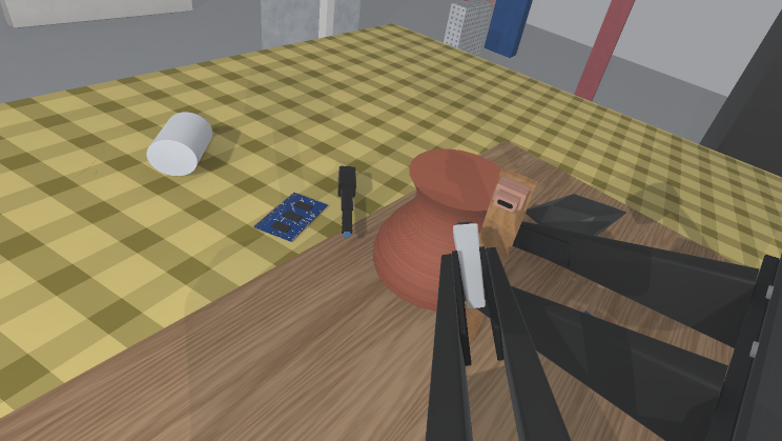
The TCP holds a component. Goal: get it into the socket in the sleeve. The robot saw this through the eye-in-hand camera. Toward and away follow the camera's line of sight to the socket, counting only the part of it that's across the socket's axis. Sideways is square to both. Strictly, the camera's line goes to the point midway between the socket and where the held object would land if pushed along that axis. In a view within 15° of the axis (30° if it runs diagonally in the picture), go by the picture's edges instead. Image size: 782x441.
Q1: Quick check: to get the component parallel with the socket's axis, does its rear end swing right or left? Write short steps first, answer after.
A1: Tip at [464, 223]
30 mm back along its center line: [471, 270]
If it were straight, that would be at [433, 267]
The difference has a component of 33.2 px right
At about 2.77 px/mm, that's 33.2 / 2.77 = 12.0 mm
Its rear end leans asin(12.0 / 30) = 24° that way, so its tip points left
Final answer: Left
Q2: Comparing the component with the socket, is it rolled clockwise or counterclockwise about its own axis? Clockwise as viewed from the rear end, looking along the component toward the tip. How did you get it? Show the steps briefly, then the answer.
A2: Across its tip, its midline runs from [456, 224] to [472, 222]
Matched to the socket, that would run from [456, 222] to [472, 224]
So it's rolled about 17° counterclockwise
Final answer: Counterclockwise
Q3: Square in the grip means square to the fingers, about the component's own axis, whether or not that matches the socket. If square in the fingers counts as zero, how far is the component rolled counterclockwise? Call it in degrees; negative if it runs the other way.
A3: -4
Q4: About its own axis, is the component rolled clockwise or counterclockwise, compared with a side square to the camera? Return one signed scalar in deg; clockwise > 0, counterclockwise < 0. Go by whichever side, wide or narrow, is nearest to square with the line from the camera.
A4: 4
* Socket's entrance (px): [505, 204]
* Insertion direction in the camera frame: [0.35, -0.44, 0.83]
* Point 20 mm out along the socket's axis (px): [491, 227]
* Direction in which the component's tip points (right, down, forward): [-0.10, -0.47, 0.87]
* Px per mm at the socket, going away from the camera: 1.8
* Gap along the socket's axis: 26.1 mm
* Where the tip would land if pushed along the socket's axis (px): [485, 194]
